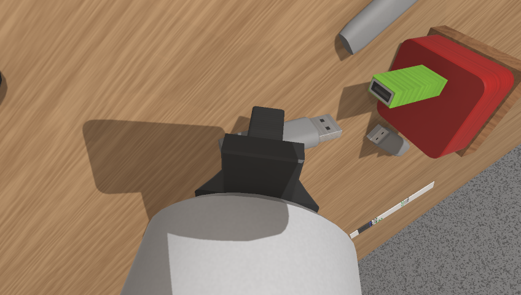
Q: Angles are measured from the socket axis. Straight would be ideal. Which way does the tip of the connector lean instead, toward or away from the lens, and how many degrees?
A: Toward the lens, 4°
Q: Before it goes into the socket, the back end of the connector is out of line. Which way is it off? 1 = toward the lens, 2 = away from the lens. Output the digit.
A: 2
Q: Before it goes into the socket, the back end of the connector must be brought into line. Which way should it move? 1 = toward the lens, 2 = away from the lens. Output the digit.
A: 1
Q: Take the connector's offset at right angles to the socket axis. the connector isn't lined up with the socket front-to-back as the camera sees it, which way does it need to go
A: forward, toward the camera
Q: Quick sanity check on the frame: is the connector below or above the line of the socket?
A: Below
